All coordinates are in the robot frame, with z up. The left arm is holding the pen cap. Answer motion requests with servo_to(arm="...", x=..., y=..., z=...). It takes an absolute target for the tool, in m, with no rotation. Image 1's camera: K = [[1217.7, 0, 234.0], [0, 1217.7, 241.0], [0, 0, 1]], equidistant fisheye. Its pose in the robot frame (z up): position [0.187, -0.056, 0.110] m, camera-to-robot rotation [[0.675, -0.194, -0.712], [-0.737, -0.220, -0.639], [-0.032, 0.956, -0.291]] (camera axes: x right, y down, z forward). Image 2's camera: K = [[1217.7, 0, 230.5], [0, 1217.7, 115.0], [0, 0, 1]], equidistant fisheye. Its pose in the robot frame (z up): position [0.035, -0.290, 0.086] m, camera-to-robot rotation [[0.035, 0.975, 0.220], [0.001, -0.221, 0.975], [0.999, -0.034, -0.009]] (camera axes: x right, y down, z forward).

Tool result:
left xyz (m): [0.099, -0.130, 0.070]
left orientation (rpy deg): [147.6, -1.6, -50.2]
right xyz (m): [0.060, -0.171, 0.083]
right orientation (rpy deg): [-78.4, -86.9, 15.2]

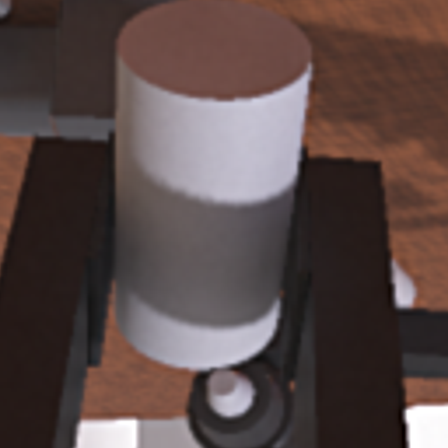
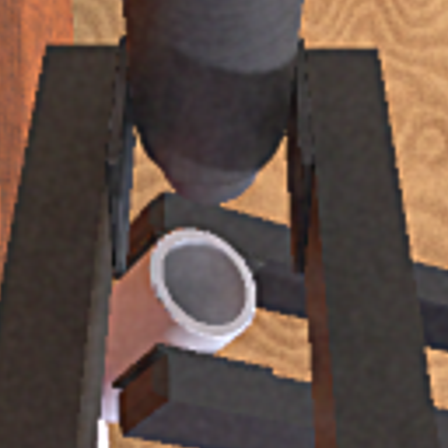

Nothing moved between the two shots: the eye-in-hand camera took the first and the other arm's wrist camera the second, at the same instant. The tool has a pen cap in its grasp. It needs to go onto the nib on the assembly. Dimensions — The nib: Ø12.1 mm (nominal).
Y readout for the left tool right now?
-0.130
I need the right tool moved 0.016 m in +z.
servo_to(arm="right", x=0.060, y=-0.171, z=0.099)
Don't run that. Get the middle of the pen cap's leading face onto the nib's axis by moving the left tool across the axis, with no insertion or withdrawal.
servo_to(arm="left", x=0.098, y=-0.129, z=0.071)
